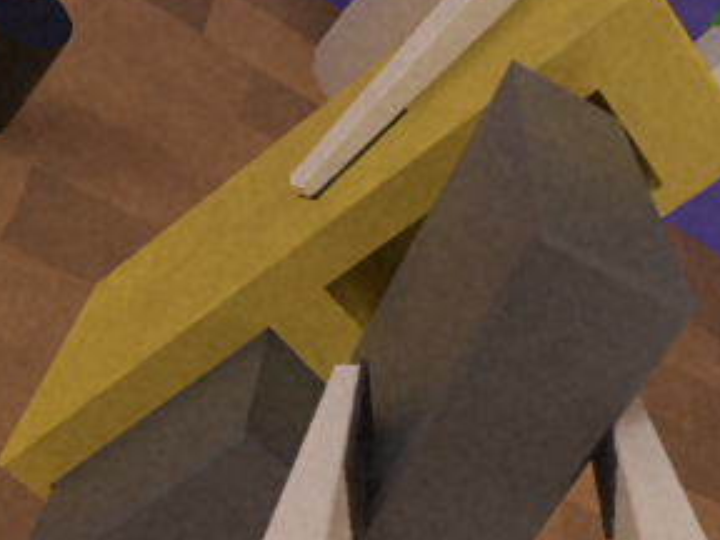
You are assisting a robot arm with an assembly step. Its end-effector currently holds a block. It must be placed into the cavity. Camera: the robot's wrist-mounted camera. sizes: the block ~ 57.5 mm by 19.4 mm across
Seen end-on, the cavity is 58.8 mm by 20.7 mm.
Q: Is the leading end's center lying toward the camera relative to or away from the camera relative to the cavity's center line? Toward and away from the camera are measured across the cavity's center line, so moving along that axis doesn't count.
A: Toward

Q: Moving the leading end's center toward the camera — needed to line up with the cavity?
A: No

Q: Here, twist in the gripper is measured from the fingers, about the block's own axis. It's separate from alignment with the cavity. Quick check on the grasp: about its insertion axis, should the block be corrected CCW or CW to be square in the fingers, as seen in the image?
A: CCW

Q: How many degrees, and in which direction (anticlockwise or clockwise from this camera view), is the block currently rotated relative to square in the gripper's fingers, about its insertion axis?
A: 30°, clockwise

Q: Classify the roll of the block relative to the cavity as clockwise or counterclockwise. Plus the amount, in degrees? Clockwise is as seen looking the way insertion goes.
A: Counterclockwise, 25°

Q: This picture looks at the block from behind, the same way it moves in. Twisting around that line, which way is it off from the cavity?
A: Counterclockwise.

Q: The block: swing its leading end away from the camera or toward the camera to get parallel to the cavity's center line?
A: Toward

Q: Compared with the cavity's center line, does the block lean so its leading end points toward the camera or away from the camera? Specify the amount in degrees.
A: Away, 2°

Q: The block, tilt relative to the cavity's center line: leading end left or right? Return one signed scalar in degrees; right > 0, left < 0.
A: 1

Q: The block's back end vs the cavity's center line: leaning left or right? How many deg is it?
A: Left, 1°

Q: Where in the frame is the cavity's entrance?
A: (490, 237)

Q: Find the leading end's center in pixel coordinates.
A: (478, 241)

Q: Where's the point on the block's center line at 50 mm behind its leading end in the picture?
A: (482, 389)

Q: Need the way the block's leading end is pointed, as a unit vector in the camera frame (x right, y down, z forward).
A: [-0.02, -0.53, 0.85]

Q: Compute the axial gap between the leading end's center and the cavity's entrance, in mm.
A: 8.2 mm

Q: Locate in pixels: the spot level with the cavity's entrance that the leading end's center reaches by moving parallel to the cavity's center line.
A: (476, 221)

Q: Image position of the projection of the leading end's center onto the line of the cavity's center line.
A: (492, 257)

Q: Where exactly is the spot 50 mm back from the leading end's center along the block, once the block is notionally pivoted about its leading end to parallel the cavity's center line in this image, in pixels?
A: (491, 400)
